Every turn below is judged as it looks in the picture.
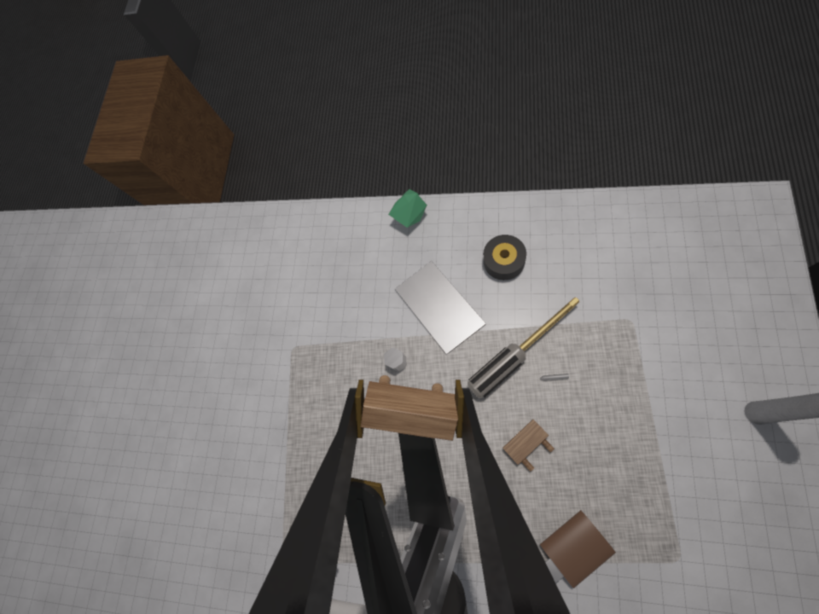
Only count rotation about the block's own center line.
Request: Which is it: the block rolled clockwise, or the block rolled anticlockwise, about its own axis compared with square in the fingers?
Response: Clockwise

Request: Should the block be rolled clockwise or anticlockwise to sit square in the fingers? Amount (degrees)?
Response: Anticlockwise, 8.8 degrees

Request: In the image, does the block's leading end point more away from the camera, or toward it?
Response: Away
